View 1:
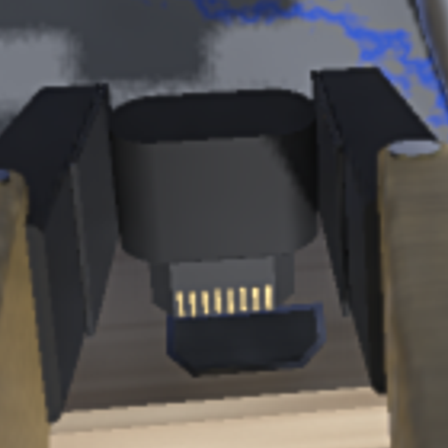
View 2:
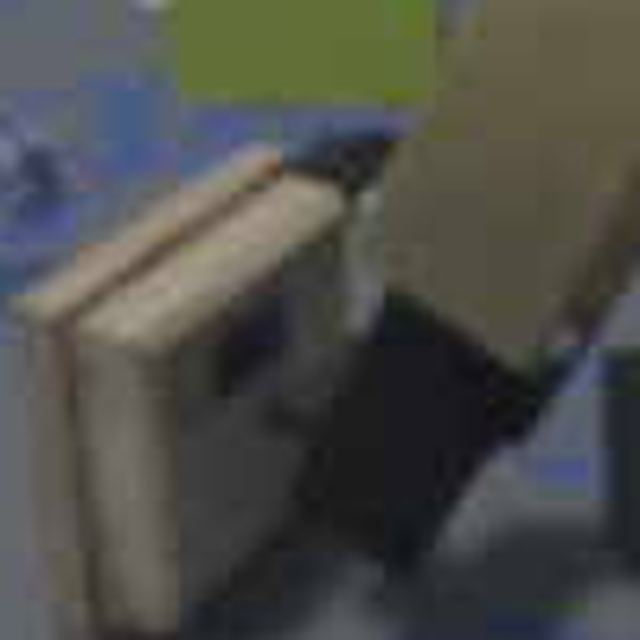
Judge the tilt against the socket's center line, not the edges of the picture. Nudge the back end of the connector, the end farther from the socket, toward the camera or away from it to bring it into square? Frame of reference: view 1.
Toward the camera
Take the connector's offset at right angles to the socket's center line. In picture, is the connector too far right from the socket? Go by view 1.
No
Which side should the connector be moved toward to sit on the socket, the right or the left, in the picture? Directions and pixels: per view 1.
right
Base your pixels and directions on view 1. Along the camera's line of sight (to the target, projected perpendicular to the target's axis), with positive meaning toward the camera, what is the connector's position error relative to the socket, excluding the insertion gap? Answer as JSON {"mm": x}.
{"mm": -2.5}
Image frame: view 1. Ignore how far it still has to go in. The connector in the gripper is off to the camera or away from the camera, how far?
Away from the camera, 2.5 mm.
